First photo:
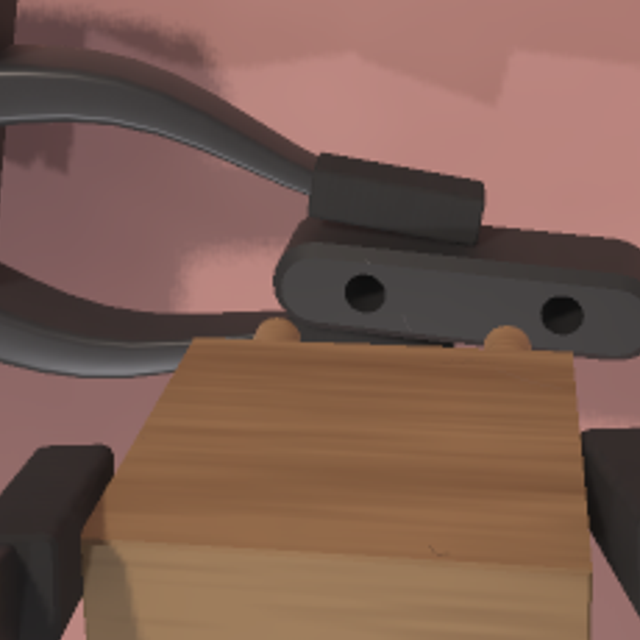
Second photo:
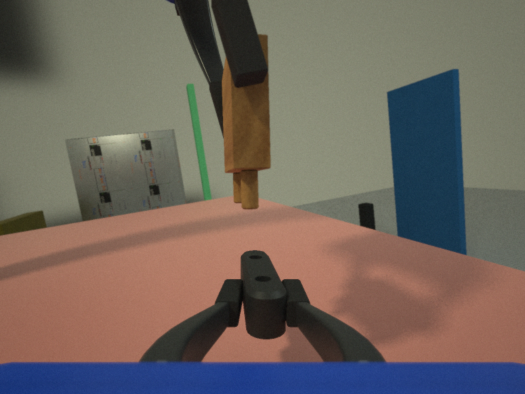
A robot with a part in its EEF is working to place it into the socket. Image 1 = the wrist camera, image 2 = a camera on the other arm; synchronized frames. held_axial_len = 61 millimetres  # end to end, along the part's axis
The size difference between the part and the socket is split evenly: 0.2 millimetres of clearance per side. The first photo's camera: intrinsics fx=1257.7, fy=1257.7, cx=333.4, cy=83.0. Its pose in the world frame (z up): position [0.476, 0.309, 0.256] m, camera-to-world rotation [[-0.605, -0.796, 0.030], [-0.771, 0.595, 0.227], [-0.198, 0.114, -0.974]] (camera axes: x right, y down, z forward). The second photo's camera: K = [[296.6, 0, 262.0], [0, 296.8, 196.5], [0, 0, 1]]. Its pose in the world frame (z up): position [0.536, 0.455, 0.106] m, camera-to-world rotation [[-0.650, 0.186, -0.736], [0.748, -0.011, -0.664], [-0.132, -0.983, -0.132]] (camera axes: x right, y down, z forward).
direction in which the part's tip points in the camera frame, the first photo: [0.14, -0.23, 0.96]
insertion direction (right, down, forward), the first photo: [0.17, -0.26, 0.95]
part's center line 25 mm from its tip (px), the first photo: [371, 429]
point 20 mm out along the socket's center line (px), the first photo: [452, 361]
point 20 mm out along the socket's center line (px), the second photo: [259, 224]
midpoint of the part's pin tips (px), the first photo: [391, 341]
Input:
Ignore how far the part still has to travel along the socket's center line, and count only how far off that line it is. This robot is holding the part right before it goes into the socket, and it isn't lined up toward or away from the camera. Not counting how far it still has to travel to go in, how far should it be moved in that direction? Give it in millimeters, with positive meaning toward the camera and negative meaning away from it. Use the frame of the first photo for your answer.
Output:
-6.1 mm
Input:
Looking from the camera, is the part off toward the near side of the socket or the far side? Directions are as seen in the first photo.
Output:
Near side
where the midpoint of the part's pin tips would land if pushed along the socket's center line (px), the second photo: [244, 273]
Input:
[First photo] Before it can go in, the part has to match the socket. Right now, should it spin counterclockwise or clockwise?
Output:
clockwise
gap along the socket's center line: 29.8 mm
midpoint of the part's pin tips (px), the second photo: [244, 205]
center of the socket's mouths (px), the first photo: [462, 304]
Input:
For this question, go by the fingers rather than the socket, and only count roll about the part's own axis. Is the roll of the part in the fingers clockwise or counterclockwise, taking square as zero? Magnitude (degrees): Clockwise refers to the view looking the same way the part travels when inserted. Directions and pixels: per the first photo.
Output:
0°
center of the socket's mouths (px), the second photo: [258, 266]
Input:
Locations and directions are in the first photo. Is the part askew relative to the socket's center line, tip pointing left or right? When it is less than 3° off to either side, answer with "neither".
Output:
neither
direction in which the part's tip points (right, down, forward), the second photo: [0.03, 1.00, 0.06]
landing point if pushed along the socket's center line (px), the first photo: [414, 258]
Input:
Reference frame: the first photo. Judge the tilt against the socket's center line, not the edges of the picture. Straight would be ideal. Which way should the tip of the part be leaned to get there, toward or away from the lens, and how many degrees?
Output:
Toward the lens, 2°
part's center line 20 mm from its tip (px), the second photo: [243, 158]
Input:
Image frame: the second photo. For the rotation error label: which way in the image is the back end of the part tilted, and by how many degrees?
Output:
Left, 2°
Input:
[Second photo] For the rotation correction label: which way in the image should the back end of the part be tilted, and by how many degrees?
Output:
Right, 2°
